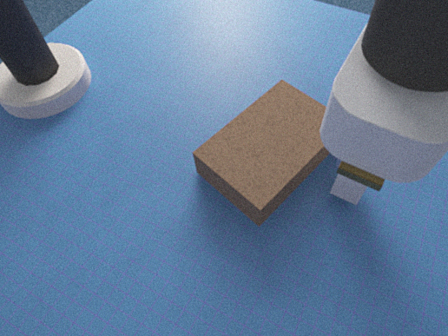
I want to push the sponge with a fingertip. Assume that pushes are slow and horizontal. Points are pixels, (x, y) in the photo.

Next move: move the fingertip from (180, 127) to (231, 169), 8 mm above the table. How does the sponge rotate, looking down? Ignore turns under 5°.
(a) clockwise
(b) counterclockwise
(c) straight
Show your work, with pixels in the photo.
In the photo, it goes mostly right.
The center of mass is at (271, 146). Projected to the push's height, it's at (270, 151).
The push's line passes below the center of mass.
Pushing right, below the center of mass, turns it counterclockwise.
Answer: b
